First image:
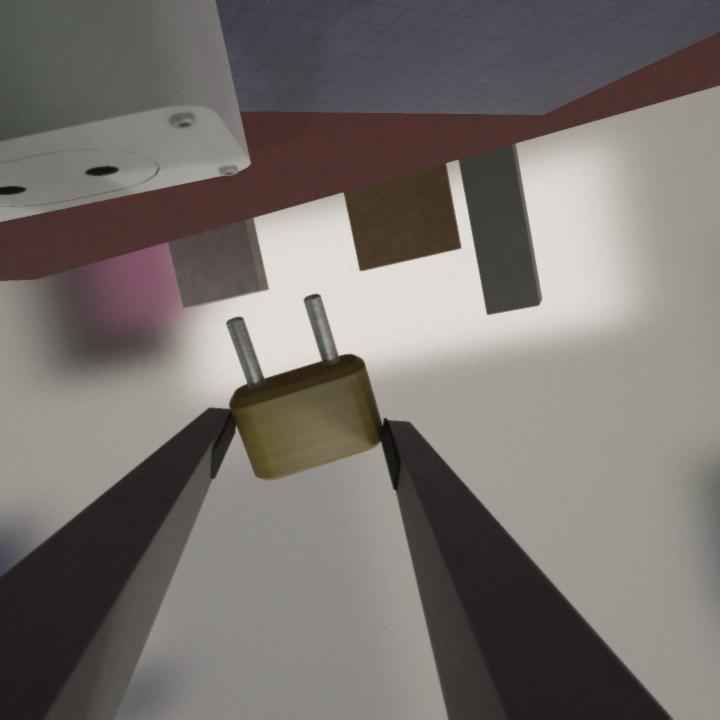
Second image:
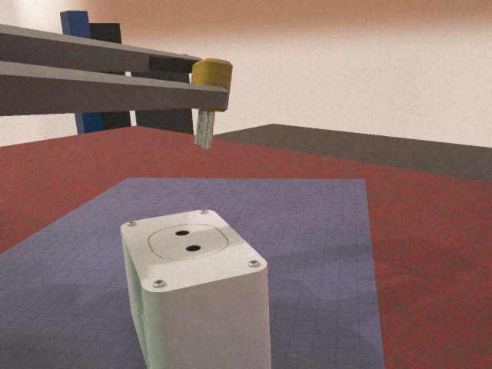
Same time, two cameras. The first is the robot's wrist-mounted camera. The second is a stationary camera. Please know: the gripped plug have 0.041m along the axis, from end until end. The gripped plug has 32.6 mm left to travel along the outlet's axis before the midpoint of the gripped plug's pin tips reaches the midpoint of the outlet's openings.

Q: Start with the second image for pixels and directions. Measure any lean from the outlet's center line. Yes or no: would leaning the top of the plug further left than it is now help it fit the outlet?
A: yes
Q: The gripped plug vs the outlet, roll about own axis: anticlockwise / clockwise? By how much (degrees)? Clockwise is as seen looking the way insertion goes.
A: 4.6° clockwise
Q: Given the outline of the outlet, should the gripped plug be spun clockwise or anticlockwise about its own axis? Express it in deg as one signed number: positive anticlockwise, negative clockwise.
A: 4.6
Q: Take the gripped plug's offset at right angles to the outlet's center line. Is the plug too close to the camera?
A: No.
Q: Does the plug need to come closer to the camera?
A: Yes.
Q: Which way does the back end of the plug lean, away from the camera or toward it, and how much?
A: Away from the camera, 7.0 degrees.
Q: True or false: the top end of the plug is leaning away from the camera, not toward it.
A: True
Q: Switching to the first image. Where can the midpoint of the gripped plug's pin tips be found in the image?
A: (272, 307)
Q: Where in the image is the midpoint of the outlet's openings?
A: (55, 180)
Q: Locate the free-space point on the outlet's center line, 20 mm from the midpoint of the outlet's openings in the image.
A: (80, 280)
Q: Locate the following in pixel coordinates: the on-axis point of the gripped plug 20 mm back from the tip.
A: (297, 383)
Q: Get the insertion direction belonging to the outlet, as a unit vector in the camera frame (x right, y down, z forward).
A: [-0.20, -0.97, -0.10]
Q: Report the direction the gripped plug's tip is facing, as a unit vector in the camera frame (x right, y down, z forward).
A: [-0.26, -0.91, -0.31]
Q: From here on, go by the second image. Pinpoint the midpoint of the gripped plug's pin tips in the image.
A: (202, 147)
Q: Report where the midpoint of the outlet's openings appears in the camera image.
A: (187, 240)
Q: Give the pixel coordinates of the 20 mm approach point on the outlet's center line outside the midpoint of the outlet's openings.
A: (183, 195)
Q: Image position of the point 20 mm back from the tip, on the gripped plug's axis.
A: (207, 105)
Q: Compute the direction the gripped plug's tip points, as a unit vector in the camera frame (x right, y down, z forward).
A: [-0.13, 0.98, 0.13]
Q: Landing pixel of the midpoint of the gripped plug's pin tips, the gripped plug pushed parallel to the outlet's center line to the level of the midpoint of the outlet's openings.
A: (207, 210)
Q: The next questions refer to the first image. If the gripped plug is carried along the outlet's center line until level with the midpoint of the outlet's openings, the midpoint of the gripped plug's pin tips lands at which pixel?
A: (242, 168)
